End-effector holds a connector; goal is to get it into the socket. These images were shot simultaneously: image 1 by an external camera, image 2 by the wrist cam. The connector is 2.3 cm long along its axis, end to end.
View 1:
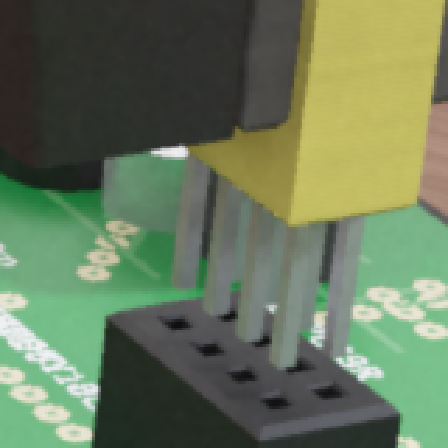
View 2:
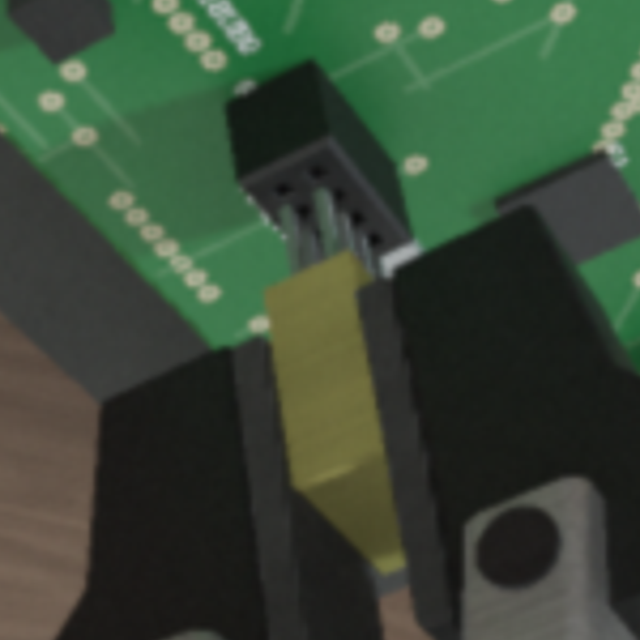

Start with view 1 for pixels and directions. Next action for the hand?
It's lined up and straight, so push it straight in.
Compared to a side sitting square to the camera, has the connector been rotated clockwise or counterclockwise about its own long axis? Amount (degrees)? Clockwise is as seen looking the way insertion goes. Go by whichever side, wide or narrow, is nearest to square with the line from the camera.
Counterclockwise, 35.7°
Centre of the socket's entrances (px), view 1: x=252, y=355
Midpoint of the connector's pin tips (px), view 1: x=257, y=319
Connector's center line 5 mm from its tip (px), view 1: x=271, y=209
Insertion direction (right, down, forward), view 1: [-0.07, 0.90, 0.42]
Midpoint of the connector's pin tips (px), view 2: x=332, y=235
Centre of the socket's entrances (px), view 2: x=328, y=216
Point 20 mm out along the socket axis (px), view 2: x=374, y=459
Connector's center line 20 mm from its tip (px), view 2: x=379, y=482
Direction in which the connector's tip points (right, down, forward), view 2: [-0.01, -0.78, 0.63]
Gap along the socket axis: 1.7 mm
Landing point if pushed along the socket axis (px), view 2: x=328, y=216
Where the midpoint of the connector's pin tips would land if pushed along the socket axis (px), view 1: x=253, y=355
